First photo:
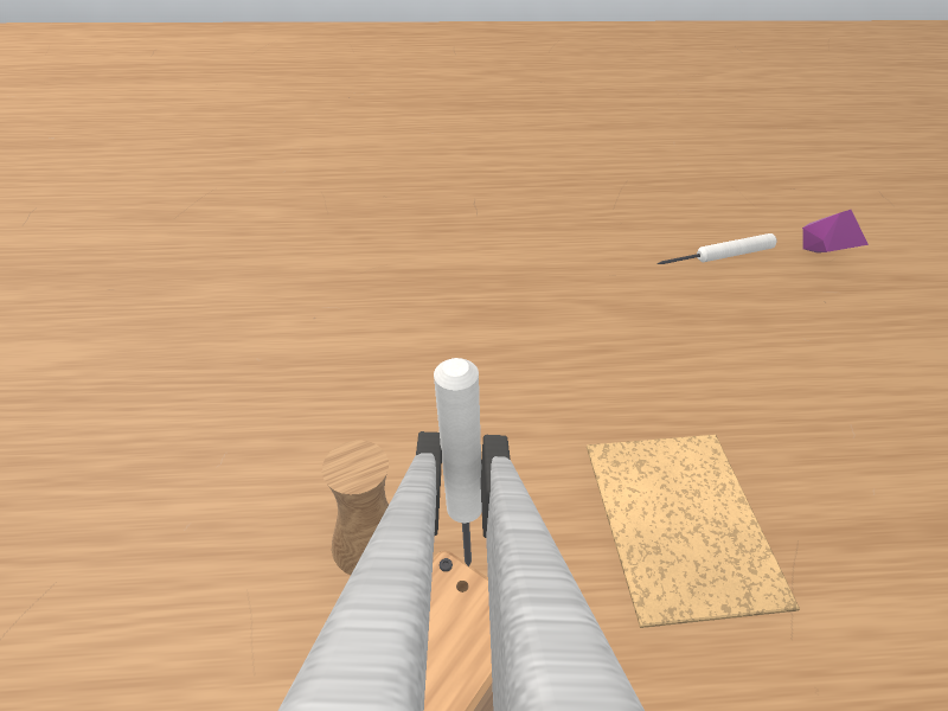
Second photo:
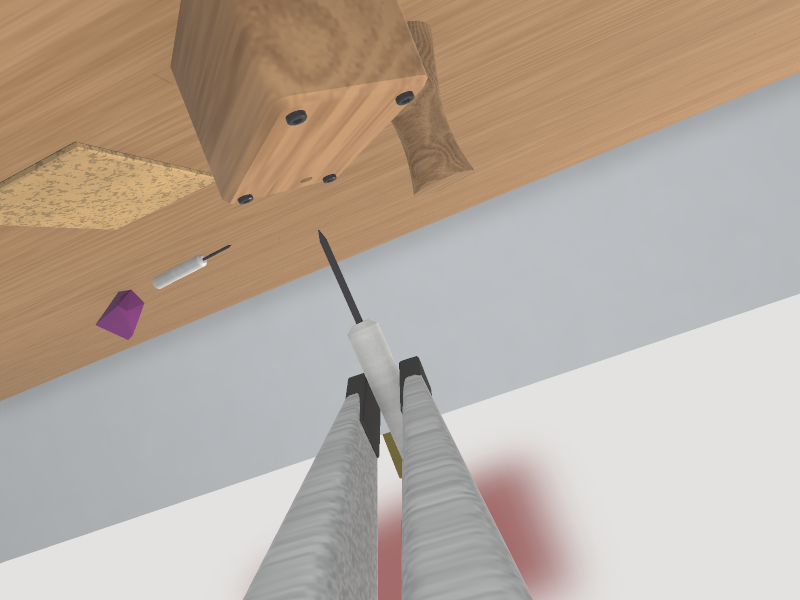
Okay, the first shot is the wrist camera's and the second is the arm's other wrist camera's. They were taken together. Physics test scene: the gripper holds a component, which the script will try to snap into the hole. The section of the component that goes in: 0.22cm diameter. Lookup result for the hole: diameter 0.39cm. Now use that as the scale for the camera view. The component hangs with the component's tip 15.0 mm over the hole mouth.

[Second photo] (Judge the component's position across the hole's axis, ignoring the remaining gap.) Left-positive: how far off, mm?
2 mm

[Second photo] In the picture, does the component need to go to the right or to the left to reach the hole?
It needs to go to the right.

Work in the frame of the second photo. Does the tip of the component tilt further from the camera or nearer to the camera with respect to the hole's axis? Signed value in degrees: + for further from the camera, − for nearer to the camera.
0

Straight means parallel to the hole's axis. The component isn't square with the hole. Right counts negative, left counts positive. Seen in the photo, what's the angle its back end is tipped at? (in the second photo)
-3°

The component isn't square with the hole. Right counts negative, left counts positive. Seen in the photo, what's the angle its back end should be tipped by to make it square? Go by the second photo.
3°

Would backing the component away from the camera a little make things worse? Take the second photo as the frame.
No

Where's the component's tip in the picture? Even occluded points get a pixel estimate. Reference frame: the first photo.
[468, 566]

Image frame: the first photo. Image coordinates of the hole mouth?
[462, 586]

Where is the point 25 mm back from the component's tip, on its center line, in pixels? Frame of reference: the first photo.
[465, 520]

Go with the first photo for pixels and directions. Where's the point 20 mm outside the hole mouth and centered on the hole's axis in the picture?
[462, 554]

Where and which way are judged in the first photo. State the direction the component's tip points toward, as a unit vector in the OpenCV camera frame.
[0.03, 0.72, 0.69]

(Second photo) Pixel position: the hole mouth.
[306, 179]

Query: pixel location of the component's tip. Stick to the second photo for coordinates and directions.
[318, 229]

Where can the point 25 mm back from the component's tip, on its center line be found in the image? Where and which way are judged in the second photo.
[353, 308]

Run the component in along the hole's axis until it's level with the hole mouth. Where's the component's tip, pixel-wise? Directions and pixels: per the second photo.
[299, 181]

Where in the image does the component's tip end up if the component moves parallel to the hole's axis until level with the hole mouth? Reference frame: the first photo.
[467, 589]
